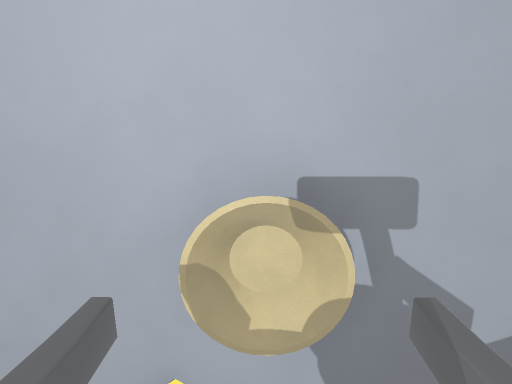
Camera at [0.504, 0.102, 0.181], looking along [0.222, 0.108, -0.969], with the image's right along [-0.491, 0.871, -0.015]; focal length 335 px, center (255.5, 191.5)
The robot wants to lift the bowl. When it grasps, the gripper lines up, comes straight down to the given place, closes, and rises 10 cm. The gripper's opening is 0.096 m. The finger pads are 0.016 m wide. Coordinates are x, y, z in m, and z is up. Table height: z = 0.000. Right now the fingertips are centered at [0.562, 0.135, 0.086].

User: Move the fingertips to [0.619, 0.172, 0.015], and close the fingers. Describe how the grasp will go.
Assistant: A finger catches its edge, and pushes it aside.

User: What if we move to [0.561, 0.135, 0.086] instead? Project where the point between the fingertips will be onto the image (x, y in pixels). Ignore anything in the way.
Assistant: [263, 316]

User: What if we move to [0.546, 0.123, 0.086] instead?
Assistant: [252, 261]
